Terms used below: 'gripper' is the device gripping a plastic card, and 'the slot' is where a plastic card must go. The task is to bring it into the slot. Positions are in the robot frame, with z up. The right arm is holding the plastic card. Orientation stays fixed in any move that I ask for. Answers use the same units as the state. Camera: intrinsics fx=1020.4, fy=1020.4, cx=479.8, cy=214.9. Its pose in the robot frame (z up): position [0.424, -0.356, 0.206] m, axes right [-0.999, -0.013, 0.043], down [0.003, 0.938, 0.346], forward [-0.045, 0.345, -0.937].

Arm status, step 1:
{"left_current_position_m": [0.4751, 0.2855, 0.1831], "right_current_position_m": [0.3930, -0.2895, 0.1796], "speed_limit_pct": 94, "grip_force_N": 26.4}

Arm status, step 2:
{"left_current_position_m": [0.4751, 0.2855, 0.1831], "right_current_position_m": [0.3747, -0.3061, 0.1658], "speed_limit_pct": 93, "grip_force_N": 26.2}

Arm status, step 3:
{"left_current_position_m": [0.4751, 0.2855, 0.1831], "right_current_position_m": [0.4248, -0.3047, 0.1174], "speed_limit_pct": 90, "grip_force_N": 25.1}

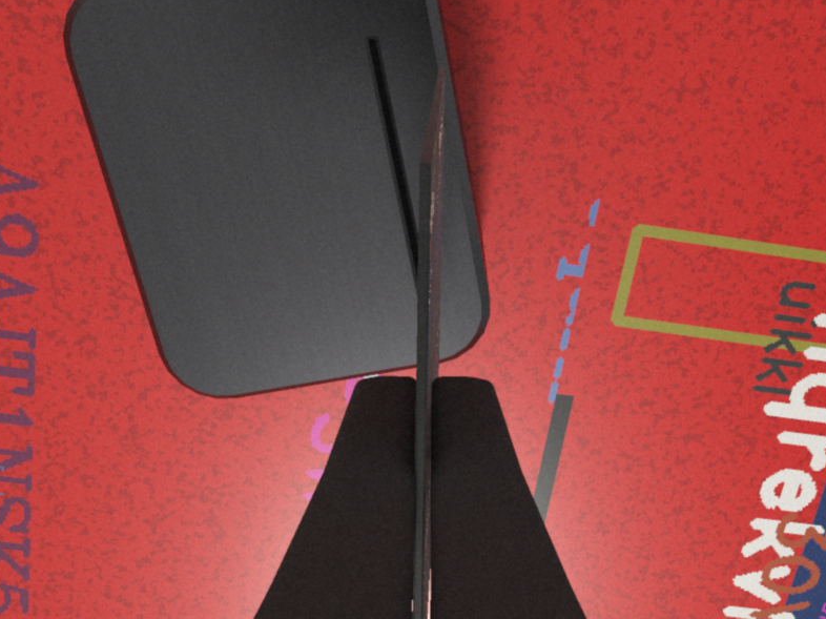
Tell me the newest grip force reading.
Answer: 25.1 N
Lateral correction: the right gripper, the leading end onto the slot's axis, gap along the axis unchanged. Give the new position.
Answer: [0.4311, -0.3074, 0.1174]
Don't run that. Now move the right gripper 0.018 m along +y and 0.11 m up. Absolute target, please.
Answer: [0.4248, -0.2867, 0.2274]
